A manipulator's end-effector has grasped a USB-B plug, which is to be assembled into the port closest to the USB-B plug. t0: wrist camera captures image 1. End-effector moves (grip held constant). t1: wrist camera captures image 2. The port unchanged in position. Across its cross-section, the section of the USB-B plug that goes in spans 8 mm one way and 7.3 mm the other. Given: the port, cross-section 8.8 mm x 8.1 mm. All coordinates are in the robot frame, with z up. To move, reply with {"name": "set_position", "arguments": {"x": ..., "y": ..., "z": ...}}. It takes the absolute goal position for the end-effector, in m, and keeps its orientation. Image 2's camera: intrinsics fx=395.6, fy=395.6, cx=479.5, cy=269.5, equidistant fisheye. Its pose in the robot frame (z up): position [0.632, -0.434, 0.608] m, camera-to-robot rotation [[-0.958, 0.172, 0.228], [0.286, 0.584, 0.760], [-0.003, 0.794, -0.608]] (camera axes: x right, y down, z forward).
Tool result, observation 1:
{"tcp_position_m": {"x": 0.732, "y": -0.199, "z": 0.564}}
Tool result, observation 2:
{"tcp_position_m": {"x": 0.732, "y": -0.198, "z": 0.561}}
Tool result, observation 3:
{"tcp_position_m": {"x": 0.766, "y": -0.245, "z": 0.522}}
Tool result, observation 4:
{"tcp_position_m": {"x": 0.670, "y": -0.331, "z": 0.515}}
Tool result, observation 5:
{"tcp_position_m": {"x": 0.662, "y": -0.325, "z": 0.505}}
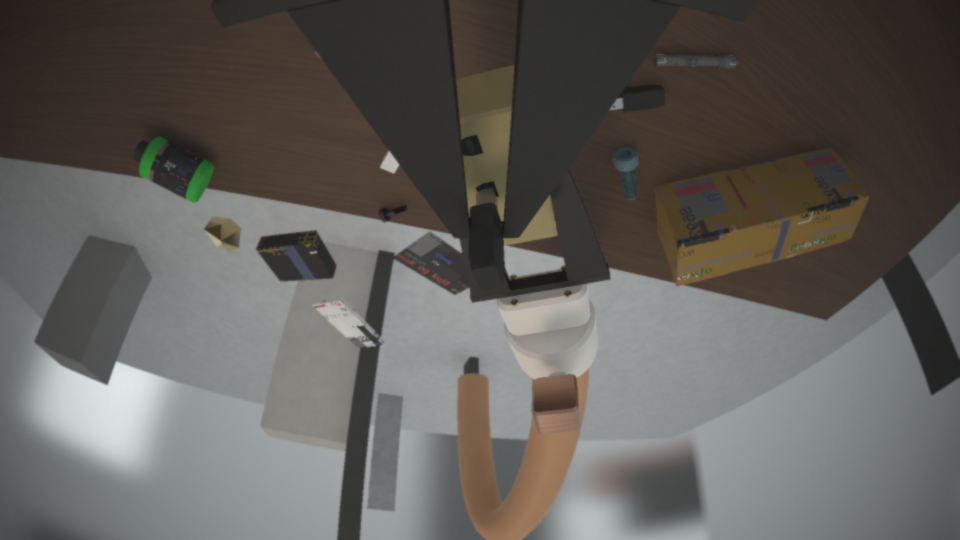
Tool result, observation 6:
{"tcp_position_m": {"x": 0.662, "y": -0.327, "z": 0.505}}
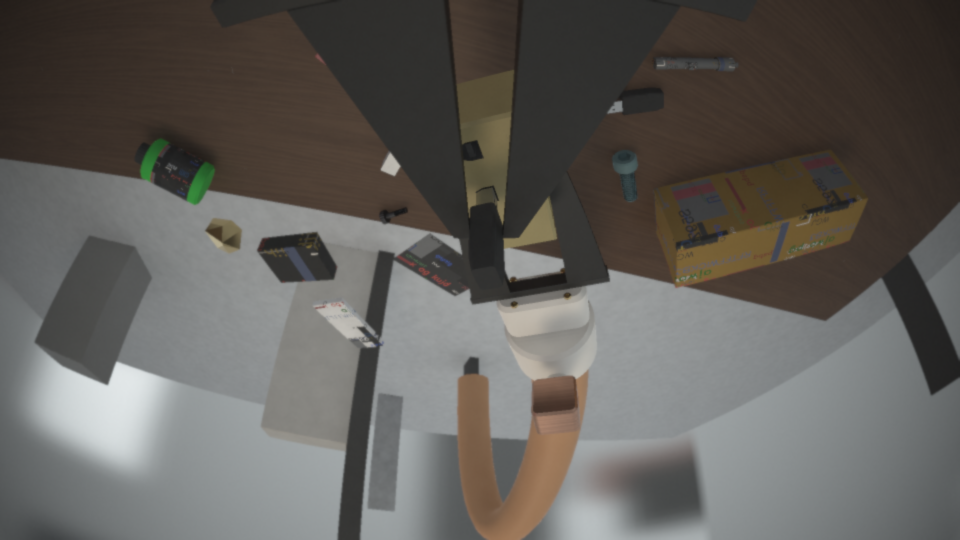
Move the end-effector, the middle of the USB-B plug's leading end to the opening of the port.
{"name": "set_position", "arguments": {"x": 0.662, "y": -0.327, "z": 0.505}}
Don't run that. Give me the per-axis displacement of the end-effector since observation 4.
{"x": -0.008, "y": 0.004, "z": -0.010}
